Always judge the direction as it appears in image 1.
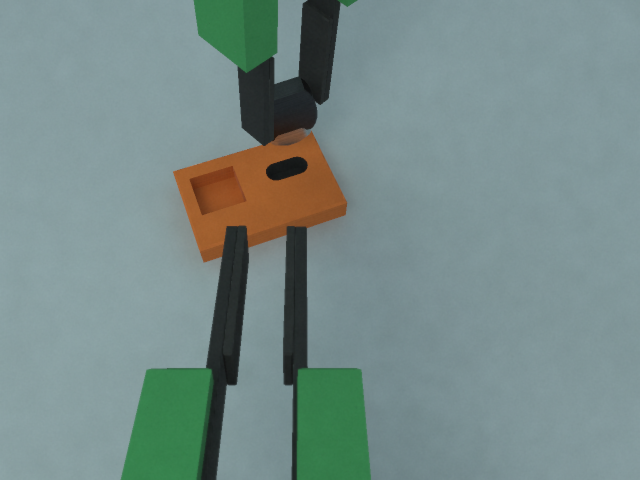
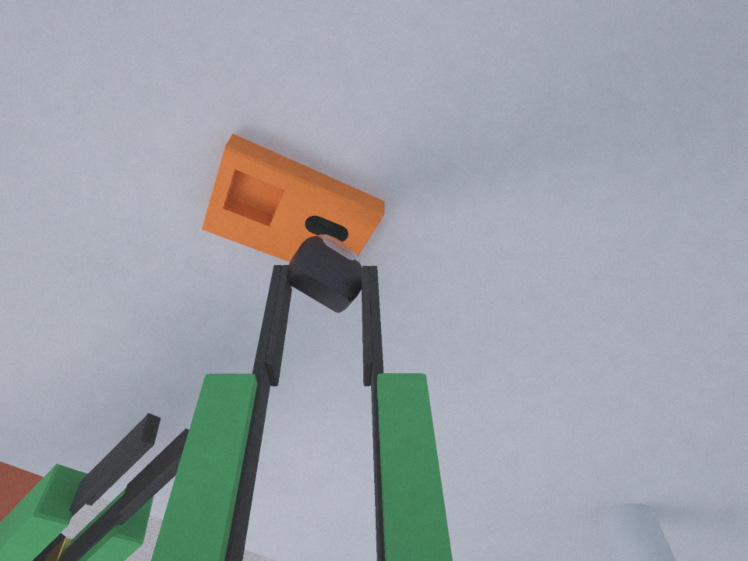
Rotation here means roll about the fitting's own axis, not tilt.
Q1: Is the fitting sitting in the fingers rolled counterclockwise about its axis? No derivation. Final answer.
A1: no
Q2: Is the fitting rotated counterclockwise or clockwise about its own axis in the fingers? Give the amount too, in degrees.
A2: clockwise, 31°
